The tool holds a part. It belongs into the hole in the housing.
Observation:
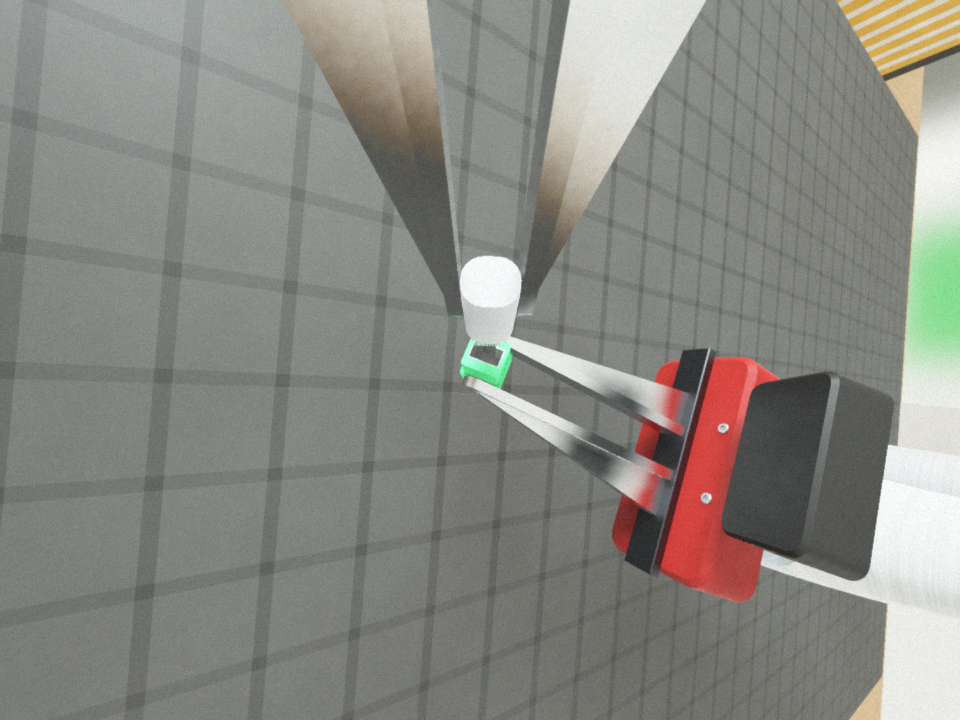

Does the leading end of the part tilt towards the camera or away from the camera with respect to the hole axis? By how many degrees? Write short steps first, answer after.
If it were straight, the part would be seen about 17° from end-on
It's seen about 16° from end-on
Its back end leans 17 - 16 = 1° towards the camera, so its leading end points away from the camera
Final answer: 1° away
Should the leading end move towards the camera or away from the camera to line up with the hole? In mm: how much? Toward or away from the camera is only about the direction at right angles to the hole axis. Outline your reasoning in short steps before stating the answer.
Leading end at (489, 337), hole at (486, 353)
Gap along the axis ≈ 11.5 mm
Pushed straight in, it lands at (489, 346)
Its miss has a component of 7.2 px away from the camera
Scale that way ≈ 2.5 px/mm
Offset = 7.2 / 2.5 = 2.9 mm
Final answer: 2.9 mm towards
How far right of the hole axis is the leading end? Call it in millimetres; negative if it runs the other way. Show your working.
Leading end at (489, 337), hole at (486, 353)
Gap along the axis ≈ 11.5 mm
Pushed straight in, it lands at (489, 346)
Its miss has a component of 2.7 px right
Scale that way ≈ 2.6 px/mm
Offset = 2.7 / 2.6 = 1.0 mm
Final answer: 1.0
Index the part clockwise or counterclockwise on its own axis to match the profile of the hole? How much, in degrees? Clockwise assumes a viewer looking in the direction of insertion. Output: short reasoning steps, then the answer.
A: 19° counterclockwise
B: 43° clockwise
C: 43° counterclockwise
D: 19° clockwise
Across its leading end, its midline runs from (472, 336) to (505, 338)
Matched to the hole, that would run from (474, 331) to (504, 343)
So it's rolled about 19° counterclockwise
Final answer: D
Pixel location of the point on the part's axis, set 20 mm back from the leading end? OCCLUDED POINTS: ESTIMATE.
(489, 319)
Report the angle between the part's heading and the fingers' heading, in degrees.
8
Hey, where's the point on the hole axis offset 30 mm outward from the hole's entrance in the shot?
(485, 328)
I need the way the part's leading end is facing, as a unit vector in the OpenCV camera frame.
[0.01, 0.23, 0.97]
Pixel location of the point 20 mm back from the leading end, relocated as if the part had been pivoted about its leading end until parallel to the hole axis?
(489, 318)
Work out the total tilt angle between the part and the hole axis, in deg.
1
